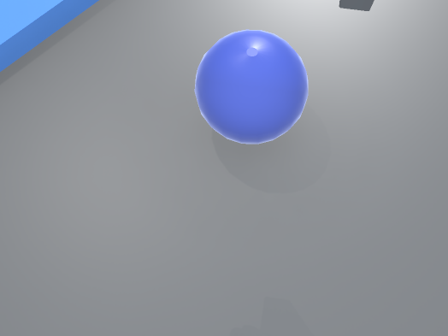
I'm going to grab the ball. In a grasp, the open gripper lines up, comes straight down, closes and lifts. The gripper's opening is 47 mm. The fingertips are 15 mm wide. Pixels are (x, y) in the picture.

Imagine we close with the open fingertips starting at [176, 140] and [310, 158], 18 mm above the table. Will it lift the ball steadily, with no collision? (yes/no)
no
